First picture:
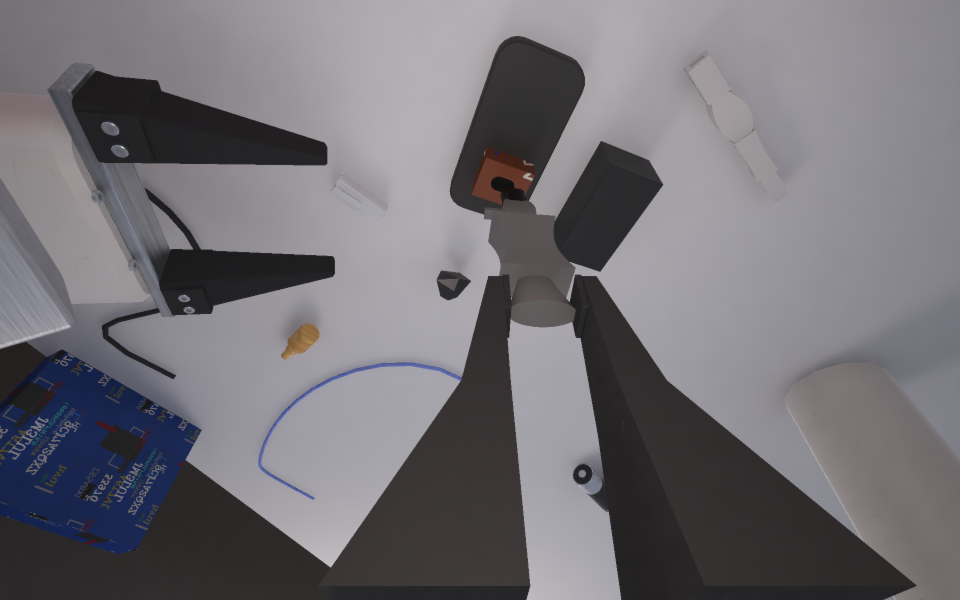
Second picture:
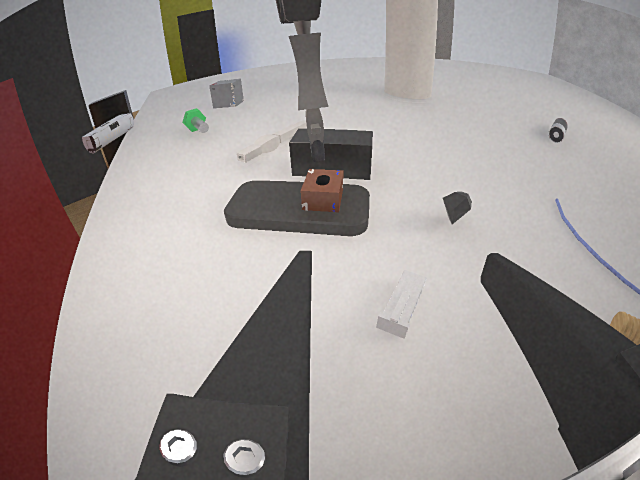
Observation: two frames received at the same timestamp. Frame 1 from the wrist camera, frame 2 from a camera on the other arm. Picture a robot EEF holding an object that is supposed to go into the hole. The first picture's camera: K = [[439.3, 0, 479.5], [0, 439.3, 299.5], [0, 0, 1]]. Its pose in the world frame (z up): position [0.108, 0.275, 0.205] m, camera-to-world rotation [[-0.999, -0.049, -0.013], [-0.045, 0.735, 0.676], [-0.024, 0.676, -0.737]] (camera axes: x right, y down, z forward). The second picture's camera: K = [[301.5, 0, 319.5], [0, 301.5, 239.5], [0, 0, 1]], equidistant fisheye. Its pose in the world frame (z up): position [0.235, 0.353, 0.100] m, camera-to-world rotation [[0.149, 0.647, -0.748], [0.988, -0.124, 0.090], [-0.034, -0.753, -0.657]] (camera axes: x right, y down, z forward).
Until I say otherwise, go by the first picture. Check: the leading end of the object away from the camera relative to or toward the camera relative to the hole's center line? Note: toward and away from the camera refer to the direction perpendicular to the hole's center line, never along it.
Toward
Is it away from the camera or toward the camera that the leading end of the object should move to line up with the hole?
Away
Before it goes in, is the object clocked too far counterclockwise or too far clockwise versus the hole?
counterclockwise
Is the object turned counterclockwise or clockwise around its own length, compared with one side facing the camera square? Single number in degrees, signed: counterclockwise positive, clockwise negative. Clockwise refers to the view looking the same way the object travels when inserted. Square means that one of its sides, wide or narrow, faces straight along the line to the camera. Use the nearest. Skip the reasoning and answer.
-22
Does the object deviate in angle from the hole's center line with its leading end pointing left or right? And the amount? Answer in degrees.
Left, 5°
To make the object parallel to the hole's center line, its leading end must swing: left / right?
Right
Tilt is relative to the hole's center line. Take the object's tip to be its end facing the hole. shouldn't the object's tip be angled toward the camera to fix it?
yes
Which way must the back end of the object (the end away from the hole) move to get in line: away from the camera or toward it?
Away from the camera
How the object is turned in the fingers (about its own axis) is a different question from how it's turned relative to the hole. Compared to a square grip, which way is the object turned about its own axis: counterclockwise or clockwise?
Clockwise
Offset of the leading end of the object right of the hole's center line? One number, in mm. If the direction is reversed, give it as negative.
4.3
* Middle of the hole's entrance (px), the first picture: (502, 185)
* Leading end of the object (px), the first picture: (512, 194)
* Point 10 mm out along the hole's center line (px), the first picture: (503, 196)
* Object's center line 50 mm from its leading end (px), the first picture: (528, 259)
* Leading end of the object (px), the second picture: (318, 158)
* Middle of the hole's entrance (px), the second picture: (323, 180)
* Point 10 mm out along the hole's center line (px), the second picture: (322, 163)
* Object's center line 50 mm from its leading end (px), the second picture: (307, 62)
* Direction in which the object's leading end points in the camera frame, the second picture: [0.10, 0.79, 0.60]
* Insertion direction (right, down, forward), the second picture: [0.03, 0.75, 0.66]
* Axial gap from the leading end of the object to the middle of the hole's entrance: 11.1 mm
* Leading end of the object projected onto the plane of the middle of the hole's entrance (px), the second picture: (319, 176)
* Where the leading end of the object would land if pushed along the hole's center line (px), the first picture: (511, 182)
